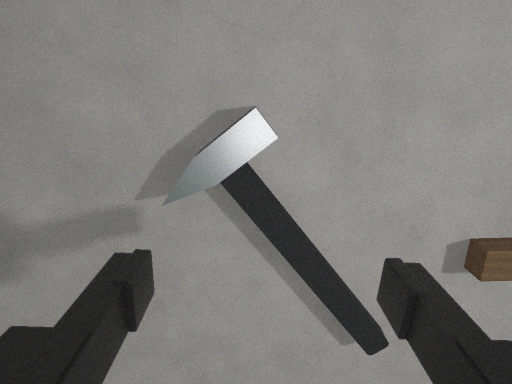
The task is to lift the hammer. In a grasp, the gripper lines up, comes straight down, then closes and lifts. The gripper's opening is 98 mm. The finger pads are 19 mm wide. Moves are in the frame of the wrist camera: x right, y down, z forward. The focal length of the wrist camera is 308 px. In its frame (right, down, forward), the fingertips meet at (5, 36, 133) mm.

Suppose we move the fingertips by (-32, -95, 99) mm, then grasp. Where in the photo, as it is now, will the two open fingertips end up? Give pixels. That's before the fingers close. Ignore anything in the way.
(154, 110) and (284, 116)

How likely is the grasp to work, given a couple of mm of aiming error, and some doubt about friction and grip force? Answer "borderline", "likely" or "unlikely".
unlikely
